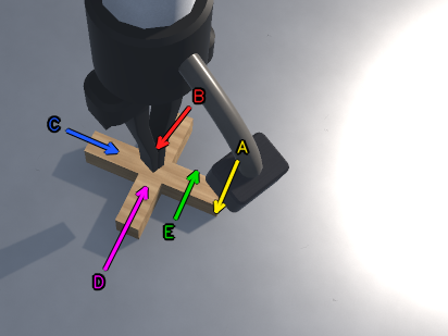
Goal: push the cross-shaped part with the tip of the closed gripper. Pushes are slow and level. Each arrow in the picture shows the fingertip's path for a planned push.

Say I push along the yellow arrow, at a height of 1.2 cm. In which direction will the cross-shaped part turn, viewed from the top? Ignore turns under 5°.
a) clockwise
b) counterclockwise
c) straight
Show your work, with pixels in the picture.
The push goes from (237, 161) to (216, 211).
In the picture, it goes mostly down.
The center of mass is at (155, 173).
The push's line passes right of the center of mass.
Pushing down, right of the center of mass, turns it clockwise.
Answer: a
